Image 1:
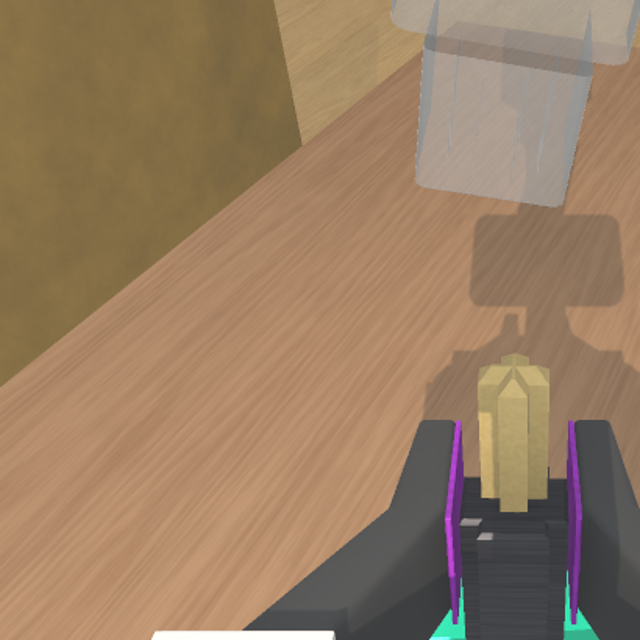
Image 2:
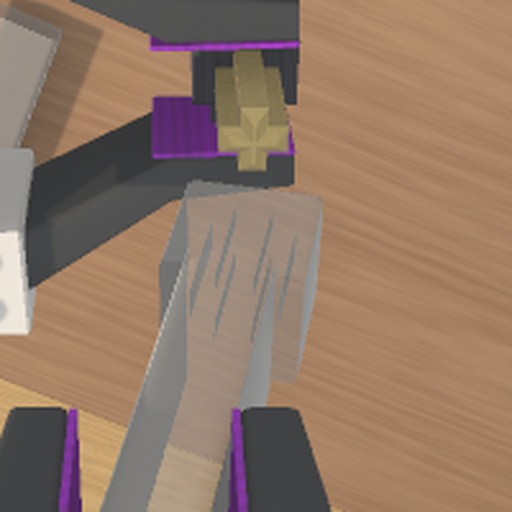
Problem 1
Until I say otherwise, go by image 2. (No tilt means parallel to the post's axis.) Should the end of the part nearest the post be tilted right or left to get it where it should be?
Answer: left
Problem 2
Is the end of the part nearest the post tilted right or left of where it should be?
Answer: right
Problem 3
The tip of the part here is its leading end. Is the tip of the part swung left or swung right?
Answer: It's swung right.
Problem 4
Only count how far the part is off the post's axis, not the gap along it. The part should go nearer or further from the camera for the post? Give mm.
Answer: Further, 2.1 mm.
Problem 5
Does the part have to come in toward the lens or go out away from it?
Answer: out
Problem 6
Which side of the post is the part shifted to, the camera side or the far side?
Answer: The camera side, 2.1 mm.
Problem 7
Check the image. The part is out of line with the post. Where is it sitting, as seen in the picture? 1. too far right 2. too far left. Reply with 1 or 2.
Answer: 2
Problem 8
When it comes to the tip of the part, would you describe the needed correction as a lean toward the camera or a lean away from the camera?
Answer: Away
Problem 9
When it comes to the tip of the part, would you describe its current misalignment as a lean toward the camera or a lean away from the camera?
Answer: Toward
